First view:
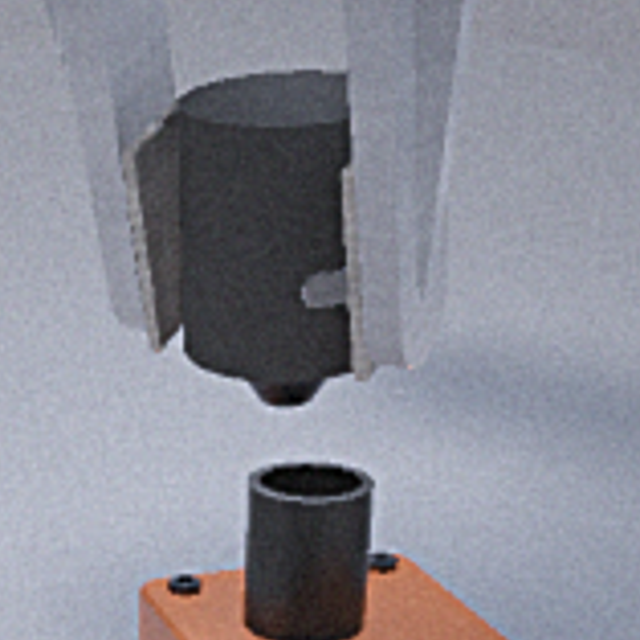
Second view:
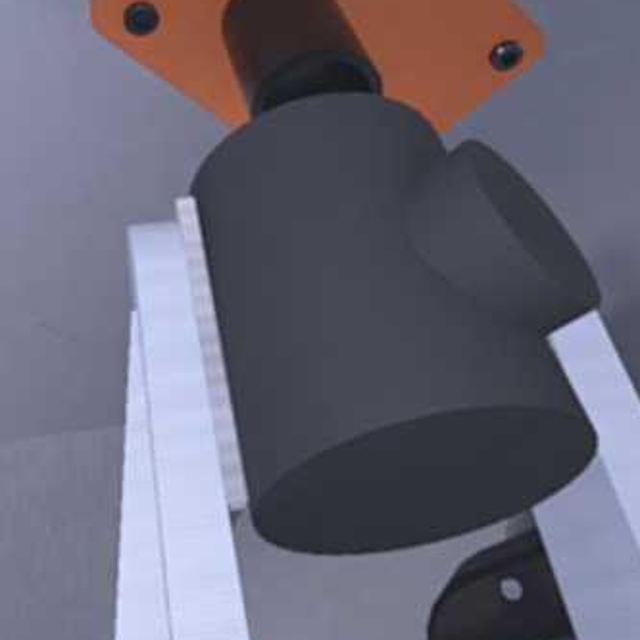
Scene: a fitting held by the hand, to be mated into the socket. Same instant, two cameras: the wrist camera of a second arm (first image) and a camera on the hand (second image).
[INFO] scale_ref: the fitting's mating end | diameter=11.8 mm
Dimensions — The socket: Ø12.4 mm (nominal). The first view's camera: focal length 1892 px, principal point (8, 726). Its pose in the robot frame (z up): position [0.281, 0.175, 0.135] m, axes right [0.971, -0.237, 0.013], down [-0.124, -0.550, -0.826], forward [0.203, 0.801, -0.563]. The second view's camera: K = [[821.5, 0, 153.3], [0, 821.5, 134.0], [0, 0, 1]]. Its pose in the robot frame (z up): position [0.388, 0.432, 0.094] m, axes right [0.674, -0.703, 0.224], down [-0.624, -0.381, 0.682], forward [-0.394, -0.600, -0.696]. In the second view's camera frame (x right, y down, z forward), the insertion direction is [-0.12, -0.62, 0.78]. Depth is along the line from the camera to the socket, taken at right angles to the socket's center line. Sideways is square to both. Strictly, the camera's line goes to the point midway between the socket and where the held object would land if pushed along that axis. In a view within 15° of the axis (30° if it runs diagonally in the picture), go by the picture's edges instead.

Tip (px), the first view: (286, 397)
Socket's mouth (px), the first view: (310, 480)
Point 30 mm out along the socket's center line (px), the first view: (323, 227)
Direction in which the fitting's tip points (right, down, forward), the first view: [0.07, 0.85, 0.52]
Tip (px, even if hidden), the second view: (297, 139)
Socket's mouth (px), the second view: (317, 105)
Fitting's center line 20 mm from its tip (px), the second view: (357, 307)
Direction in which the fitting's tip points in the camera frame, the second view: [-0.13, -0.70, 0.71]
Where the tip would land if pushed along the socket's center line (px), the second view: (276, 89)
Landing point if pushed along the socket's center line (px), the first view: (283, 468)
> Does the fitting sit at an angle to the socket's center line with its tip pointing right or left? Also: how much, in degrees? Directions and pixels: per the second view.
2.0° right
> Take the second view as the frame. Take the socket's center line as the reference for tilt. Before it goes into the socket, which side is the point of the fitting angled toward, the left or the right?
It's angled toward the right.
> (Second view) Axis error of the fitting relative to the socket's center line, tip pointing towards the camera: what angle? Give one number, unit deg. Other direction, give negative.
5.8
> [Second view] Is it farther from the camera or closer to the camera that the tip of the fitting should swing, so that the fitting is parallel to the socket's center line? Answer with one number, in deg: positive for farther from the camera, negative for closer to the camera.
5.8
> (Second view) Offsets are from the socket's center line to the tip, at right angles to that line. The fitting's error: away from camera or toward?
Toward the camera.
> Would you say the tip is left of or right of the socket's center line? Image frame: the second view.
Left
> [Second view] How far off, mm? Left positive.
3.4 mm
